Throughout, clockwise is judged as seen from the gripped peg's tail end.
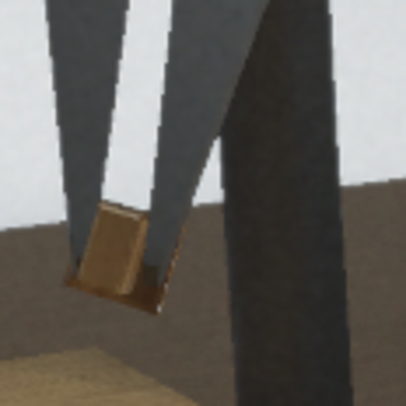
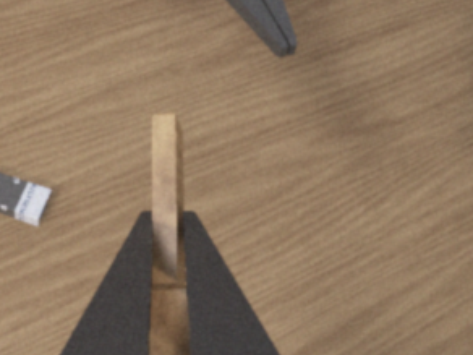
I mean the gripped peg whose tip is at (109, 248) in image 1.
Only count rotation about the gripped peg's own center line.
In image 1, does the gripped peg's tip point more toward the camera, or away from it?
Toward
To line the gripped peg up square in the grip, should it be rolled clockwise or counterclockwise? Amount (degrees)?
Clockwise, 11°
